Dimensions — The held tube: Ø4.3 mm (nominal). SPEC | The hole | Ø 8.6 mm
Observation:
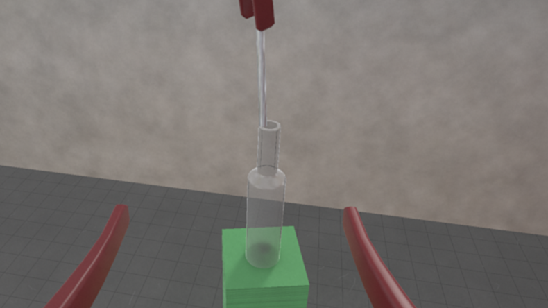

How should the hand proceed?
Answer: Tilt the held tube's upper end 4 deg right and 16 deg closer to the camera, pivoting on its leading end. Move the held tube 3.6 mm right and 10.3 mm farther from the camera. Then push it straight in.

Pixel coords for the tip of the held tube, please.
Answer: (263, 125)

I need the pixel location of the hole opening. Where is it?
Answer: (269, 125)

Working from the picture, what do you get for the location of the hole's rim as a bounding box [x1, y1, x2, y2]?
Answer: [262, 121, 277, 129]

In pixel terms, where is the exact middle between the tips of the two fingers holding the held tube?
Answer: (257, 21)

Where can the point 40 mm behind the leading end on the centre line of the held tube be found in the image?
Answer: (260, 50)

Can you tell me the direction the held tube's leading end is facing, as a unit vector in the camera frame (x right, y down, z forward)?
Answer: [0.05, 0.97, 0.24]

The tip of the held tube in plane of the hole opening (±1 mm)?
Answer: no

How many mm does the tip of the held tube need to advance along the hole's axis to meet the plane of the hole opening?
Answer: 5.3 mm

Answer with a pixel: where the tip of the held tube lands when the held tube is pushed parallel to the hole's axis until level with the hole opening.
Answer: (262, 134)
